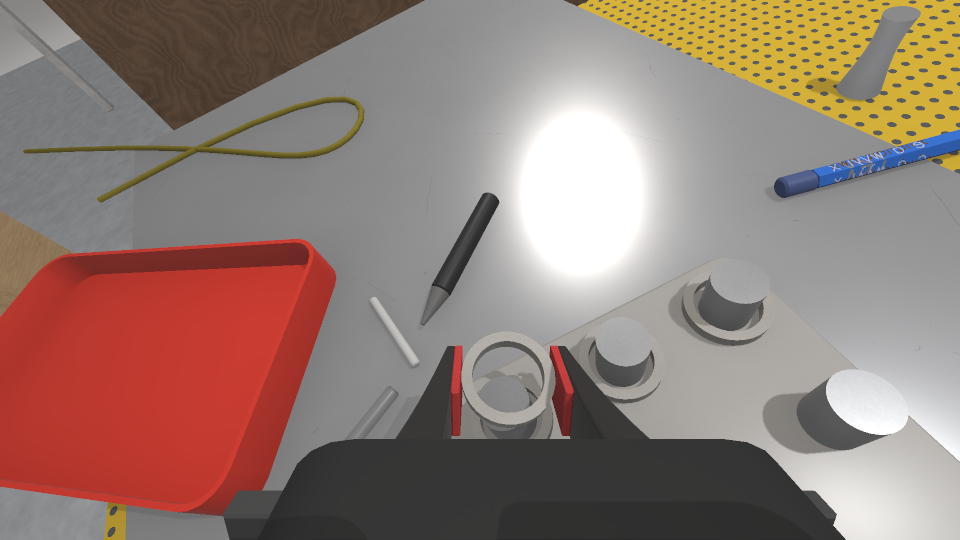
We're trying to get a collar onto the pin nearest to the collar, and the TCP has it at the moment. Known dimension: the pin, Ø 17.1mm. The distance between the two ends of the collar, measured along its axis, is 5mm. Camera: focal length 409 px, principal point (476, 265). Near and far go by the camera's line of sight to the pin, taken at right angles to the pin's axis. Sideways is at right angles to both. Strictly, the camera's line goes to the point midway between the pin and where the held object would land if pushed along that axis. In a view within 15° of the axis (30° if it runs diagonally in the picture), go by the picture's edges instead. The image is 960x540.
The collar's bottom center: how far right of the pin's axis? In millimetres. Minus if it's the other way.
+4.8

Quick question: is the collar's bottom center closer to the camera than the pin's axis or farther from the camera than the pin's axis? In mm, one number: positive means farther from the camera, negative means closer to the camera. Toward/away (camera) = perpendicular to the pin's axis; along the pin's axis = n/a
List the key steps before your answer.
Bottom at (507, 380), pin at (502, 402)
Gap along the axis ≈ 5.0 mm
Pushed straight on, it lands at (509, 385)
Its miss has a component of 11.3 px farther from the camera
Scale that way ≈ 3.07 px/mm
Offset = 11.3 / 3.07 = 3.7 mm
Answer: +3.7

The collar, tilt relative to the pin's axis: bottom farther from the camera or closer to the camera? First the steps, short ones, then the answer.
Bottom at (507, 380)
10 mm back along its center line: (509, 369)
If it were straight, that would be at (501, 368)
The difference has a component of 4.6 px closer to the camera
At about 3.24 px/mm, that's 4.6 / 3.24 = 1.4 mm
Its back end leans asin(1.4 / 10) = 8° that way, so its bottom points farther from the camera
Answer: Farther
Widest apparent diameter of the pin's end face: 55 px
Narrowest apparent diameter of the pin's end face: 52 px
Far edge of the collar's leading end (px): (486, 341)
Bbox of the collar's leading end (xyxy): [461, 337, 552, 427]
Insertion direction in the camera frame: [0.23, 0.55, 0.80]
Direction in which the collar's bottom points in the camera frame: [0.00, 0.54, 0.84]
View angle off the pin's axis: 19°
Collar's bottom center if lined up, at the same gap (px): (499, 398)
